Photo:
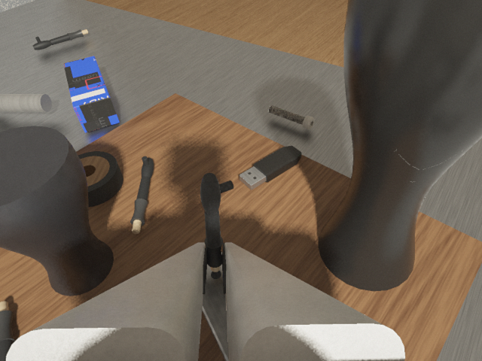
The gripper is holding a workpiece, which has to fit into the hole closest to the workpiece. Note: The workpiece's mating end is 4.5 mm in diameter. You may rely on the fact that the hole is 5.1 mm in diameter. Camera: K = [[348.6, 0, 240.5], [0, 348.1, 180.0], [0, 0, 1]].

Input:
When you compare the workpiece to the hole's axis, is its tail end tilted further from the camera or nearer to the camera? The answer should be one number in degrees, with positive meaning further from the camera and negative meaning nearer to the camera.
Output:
+1
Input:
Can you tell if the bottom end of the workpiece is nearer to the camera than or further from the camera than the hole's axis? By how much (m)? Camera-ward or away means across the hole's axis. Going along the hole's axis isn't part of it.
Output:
Further, 0.0017 m
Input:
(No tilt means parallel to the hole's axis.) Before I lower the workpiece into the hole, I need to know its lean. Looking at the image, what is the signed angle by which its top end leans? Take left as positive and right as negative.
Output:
-5°
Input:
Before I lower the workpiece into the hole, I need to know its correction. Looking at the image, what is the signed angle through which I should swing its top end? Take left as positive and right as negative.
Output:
5°
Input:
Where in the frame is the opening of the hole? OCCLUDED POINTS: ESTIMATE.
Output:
(216, 274)
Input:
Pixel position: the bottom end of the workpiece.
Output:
(215, 268)
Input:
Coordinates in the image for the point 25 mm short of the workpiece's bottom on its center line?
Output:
(213, 235)
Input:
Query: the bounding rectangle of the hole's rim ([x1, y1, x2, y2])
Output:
[210, 269, 221, 279]
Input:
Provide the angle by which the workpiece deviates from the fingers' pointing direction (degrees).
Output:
52 degrees
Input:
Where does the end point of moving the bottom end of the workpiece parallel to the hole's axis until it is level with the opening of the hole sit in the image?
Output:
(216, 270)
